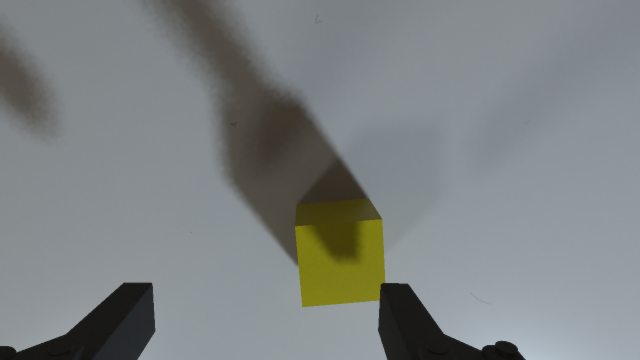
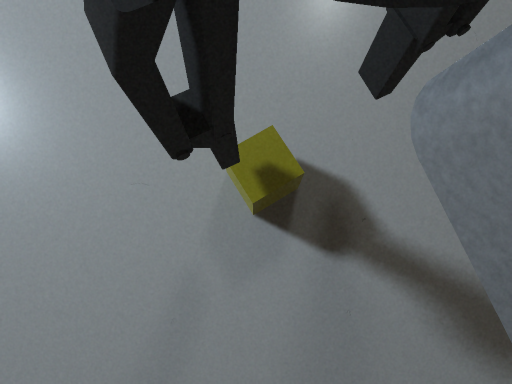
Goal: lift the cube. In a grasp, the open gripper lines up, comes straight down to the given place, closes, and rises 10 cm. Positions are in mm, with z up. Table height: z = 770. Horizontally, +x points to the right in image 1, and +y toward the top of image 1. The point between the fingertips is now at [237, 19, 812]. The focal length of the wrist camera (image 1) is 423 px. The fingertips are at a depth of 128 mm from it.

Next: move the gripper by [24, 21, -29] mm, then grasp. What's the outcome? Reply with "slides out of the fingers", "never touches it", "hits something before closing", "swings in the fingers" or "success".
success

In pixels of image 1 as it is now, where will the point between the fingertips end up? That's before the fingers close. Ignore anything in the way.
[340, 213]

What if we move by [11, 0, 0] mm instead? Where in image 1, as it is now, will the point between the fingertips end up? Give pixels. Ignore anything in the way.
[305, 307]
